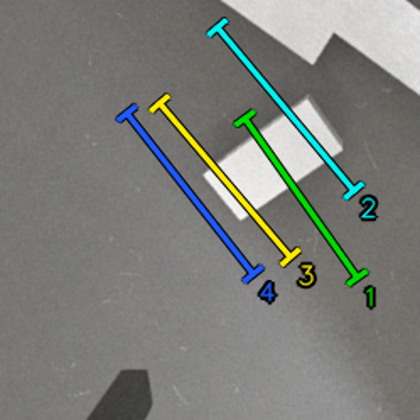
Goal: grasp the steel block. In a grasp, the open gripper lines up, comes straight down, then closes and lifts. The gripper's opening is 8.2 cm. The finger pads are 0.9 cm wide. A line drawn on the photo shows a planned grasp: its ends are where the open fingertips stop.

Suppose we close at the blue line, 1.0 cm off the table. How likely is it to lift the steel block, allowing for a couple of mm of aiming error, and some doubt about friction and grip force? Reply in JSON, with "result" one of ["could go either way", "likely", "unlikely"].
{"result": "unlikely"}
